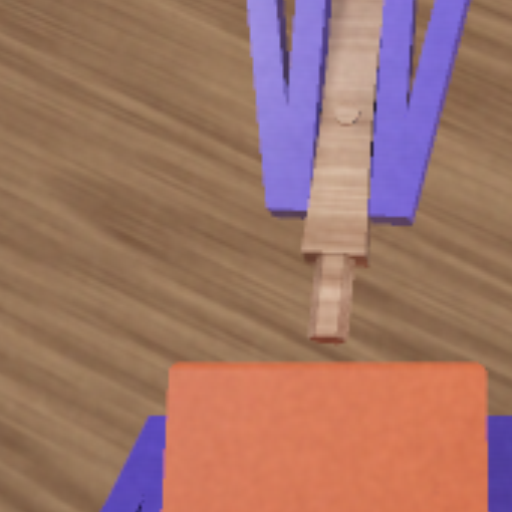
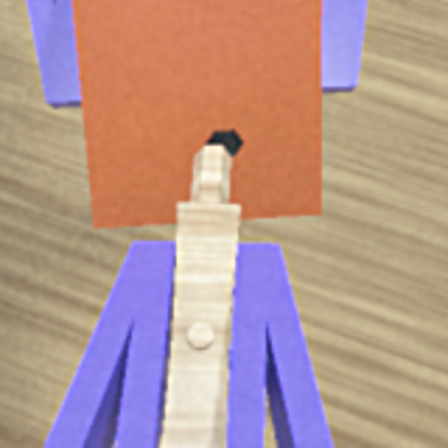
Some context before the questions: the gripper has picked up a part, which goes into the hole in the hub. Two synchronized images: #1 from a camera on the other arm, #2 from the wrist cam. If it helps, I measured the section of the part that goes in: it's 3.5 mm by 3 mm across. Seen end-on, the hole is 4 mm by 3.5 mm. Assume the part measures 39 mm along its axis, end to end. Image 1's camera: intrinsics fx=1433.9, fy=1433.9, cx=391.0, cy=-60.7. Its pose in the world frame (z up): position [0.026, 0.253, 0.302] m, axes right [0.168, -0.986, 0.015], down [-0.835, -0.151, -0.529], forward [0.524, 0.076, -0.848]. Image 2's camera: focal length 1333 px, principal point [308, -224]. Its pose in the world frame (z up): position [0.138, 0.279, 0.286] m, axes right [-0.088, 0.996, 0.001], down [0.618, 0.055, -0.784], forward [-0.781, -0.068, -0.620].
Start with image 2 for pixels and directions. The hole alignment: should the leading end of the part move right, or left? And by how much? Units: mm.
Right, 1 mm
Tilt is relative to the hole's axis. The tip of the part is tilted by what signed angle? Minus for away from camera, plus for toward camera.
+9°
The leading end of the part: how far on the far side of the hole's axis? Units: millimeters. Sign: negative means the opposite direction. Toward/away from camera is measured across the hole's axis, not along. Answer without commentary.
-1
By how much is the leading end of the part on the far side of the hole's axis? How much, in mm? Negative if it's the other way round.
-1
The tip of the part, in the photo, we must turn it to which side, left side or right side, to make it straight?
left
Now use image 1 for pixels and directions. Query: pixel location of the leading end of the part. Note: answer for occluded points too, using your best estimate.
[327, 339]
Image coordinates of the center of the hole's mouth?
[313, 375]
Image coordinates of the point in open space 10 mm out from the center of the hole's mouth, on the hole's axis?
[316, 258]
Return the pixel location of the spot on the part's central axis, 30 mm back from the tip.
[357, 27]
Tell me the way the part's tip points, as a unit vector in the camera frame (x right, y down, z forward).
[-0.08, 0.88, -0.48]
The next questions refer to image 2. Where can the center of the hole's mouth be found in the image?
[224, 143]
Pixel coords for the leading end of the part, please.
[212, 155]
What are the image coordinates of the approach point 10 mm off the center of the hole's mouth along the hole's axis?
[227, 217]
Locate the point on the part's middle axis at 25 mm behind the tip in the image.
[196, 403]
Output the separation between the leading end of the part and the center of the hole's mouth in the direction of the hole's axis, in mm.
3 mm
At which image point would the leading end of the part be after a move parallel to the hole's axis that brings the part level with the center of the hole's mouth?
[212, 135]
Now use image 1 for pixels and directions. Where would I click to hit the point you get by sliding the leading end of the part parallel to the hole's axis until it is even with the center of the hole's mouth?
[327, 375]
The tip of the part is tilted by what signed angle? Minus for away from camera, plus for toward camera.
+8°
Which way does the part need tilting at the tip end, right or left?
Right
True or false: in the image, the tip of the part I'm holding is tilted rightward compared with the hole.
False
